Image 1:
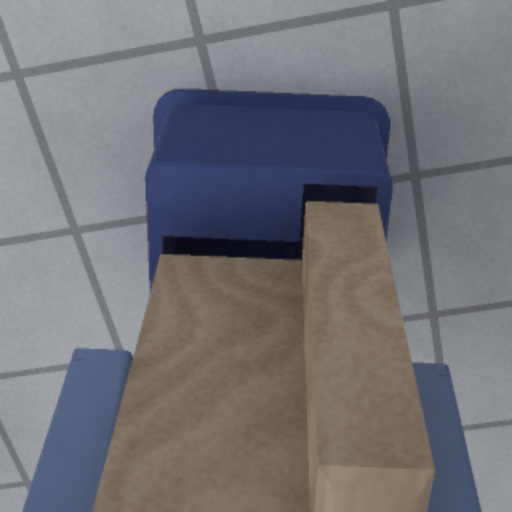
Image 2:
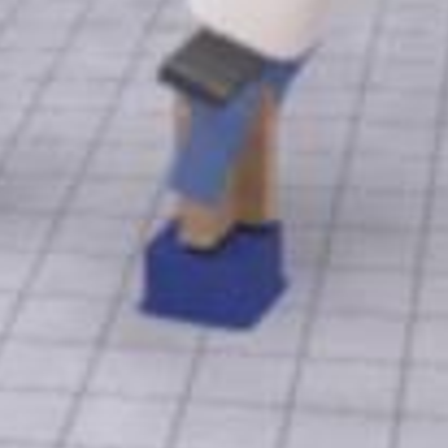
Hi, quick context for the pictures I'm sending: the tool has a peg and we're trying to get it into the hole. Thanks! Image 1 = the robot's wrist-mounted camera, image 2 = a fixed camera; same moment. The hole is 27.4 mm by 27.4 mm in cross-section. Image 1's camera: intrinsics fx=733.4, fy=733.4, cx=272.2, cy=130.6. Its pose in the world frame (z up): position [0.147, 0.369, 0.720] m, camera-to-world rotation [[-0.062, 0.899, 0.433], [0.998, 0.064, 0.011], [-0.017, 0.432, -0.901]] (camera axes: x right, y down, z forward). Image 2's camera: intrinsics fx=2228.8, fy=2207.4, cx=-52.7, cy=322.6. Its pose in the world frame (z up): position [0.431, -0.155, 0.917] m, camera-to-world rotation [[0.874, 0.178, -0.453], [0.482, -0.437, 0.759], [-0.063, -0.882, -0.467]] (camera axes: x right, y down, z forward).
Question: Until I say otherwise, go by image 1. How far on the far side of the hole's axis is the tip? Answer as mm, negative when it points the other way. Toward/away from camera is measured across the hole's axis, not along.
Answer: +0.2
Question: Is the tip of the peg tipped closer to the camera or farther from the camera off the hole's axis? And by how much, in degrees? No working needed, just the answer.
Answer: 0°
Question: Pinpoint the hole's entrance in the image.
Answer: x=265, y=271
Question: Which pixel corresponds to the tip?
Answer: x=264, y=282
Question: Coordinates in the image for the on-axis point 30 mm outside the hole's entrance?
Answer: x=257, y=457
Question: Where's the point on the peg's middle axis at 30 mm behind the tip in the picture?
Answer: x=256, y=478
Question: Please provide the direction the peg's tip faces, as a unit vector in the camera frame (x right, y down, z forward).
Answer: [0.02, -0.43, 0.90]
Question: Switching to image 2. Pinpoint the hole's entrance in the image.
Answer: x=213, y=235
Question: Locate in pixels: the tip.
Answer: x=213, y=228
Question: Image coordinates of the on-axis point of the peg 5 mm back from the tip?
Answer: x=213, y=212
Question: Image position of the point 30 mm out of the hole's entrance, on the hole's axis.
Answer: x=212, y=138
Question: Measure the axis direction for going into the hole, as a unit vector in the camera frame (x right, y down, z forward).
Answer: [0.06, 0.88, 0.47]
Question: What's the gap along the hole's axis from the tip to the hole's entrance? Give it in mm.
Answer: 2.2 mm
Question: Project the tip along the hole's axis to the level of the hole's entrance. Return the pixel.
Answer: x=214, y=235
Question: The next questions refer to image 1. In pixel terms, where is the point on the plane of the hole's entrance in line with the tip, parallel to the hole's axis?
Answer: x=265, y=272
